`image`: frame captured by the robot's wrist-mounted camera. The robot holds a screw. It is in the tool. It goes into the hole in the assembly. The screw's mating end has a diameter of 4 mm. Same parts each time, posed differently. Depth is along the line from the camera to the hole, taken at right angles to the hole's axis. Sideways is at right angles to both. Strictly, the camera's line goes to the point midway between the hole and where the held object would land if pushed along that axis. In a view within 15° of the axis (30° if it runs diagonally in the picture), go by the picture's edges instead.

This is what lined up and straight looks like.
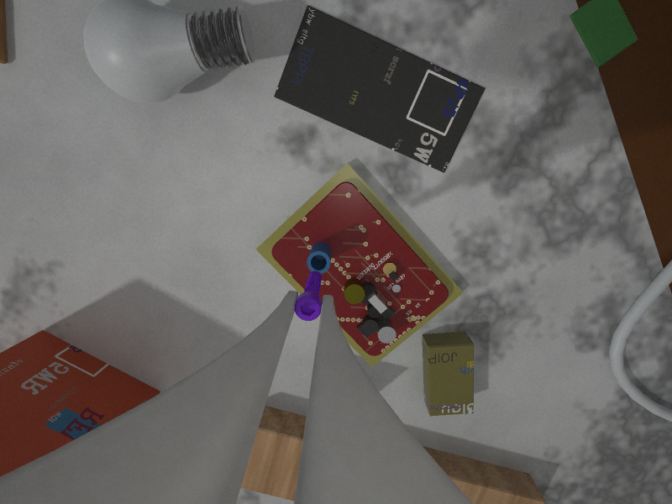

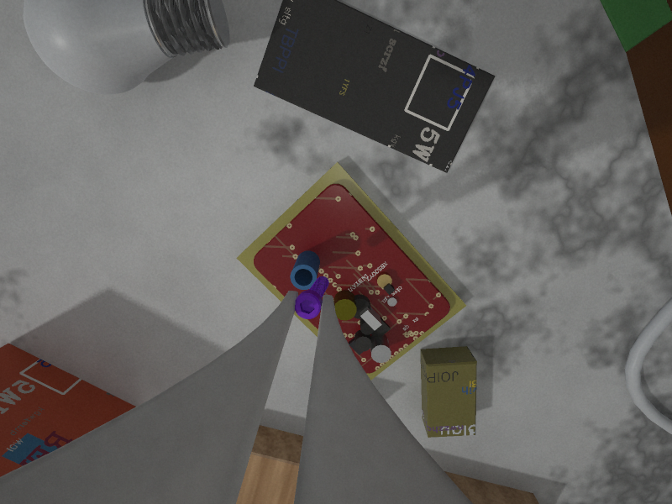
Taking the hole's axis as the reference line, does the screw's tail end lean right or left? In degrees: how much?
6.5 deg left
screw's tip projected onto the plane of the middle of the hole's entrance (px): (322, 279)

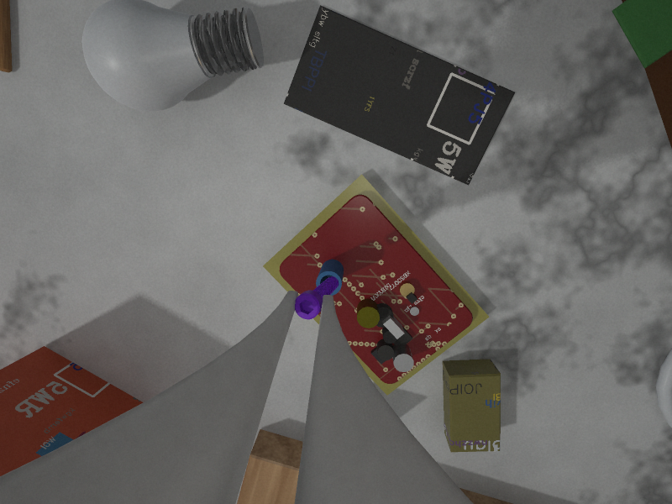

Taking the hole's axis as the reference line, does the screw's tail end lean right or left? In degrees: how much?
10.3 deg left
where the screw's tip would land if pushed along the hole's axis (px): (333, 277)

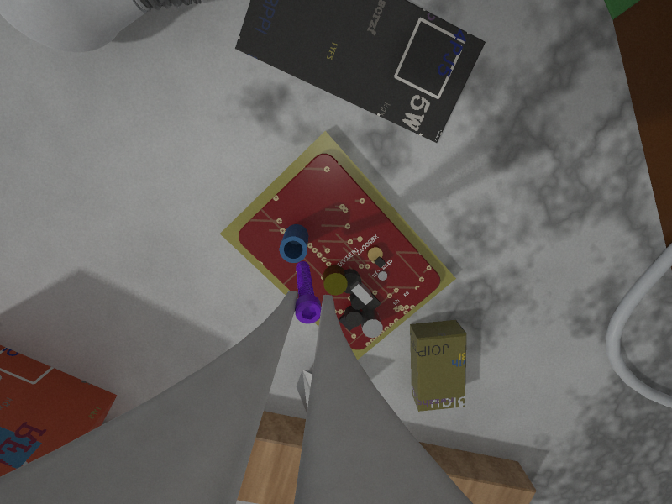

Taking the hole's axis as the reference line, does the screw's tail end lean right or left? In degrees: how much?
6.2 deg right
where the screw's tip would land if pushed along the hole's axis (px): (302, 266)

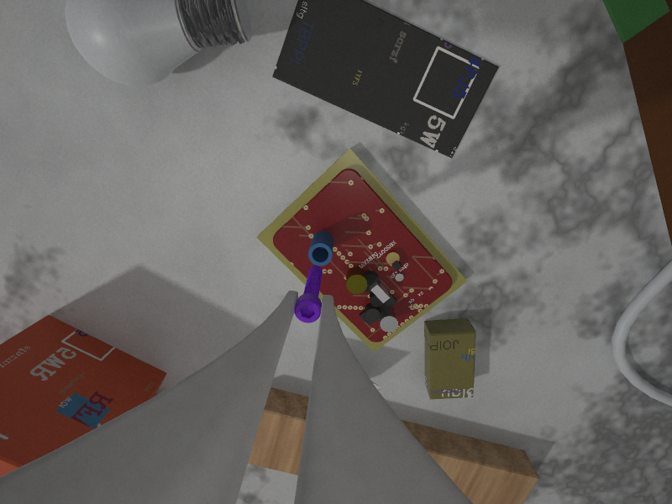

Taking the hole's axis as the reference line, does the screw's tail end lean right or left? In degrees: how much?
0.0 deg
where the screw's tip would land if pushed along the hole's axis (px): (319, 254)

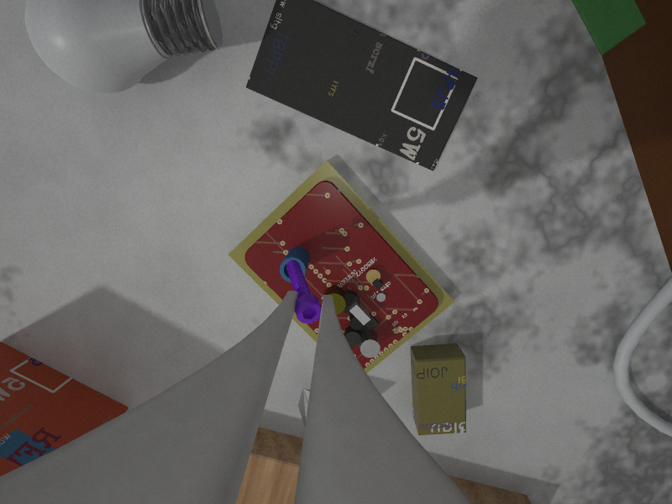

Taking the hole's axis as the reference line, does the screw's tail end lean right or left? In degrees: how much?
18.9 deg right
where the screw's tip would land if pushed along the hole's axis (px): (295, 261)

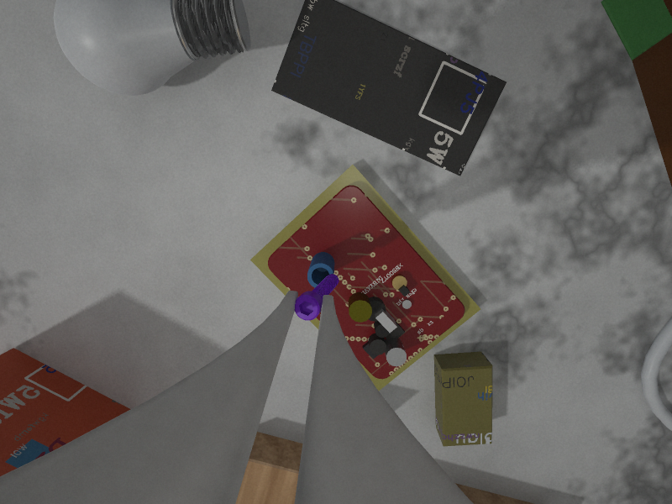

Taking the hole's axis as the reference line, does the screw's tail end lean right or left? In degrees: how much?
12.7 deg left
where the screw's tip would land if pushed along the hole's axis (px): (332, 277)

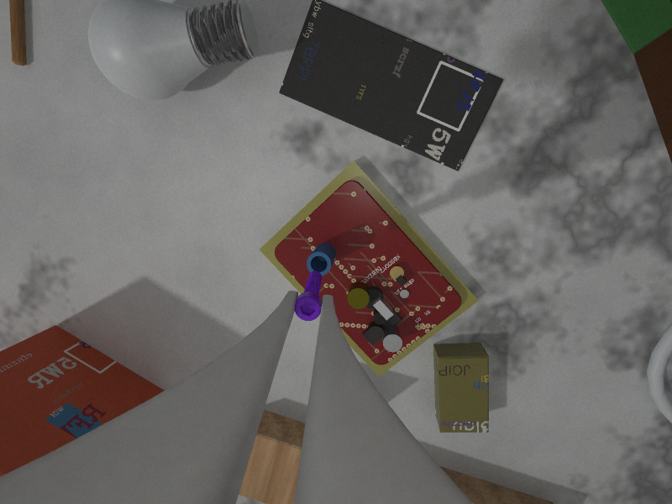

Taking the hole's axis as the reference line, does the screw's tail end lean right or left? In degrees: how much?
4.6 deg right
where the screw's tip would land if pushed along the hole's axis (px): (320, 267)
